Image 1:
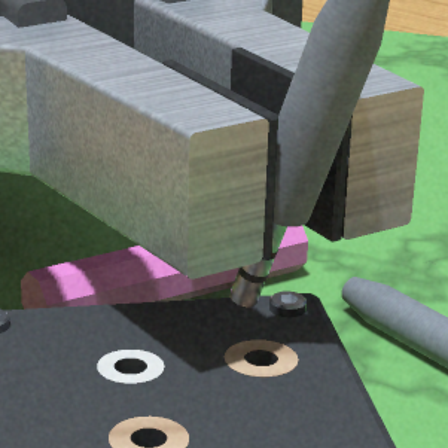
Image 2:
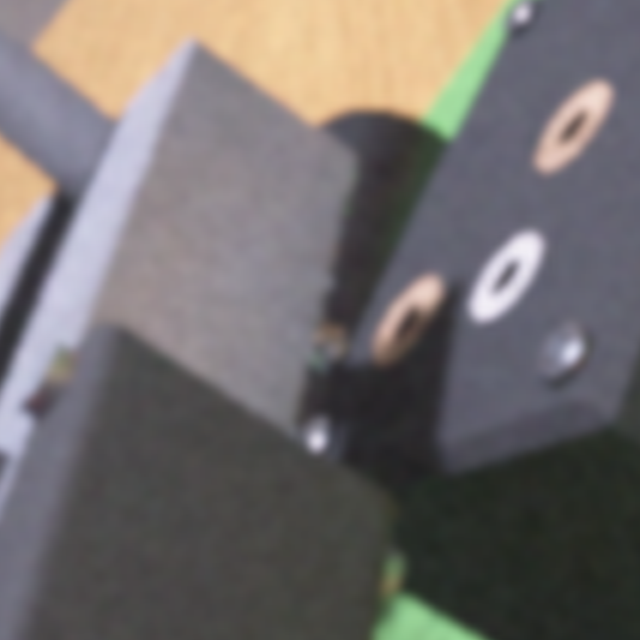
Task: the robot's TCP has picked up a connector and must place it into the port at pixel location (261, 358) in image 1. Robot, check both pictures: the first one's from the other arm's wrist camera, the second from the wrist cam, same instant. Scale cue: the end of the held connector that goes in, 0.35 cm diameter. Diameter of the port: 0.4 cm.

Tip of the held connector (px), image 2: (342, 362)
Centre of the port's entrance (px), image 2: (406, 320)
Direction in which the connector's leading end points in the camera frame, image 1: [-0.25, 0.73, 0.64]
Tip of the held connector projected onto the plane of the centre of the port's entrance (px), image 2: (380, 387)
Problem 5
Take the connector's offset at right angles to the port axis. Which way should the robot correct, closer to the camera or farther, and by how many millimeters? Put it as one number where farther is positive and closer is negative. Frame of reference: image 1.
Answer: -7 mm
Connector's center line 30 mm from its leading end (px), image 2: (61, 132)
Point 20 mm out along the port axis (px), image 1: (270, 202)
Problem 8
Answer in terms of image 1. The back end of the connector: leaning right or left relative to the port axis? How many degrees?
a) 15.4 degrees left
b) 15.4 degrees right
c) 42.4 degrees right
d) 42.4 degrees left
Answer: b
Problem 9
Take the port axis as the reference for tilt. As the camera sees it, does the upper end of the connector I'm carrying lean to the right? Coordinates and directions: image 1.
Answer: Yes
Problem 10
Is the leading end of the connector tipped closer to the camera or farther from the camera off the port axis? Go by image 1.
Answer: Farther
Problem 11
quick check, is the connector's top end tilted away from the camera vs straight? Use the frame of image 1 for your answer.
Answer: no
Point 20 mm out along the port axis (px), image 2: (217, 187)
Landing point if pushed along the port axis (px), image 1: (240, 329)
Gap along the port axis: 4 mm
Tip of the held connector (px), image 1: (242, 301)
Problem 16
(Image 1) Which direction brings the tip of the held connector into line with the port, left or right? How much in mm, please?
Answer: Right, 3 mm
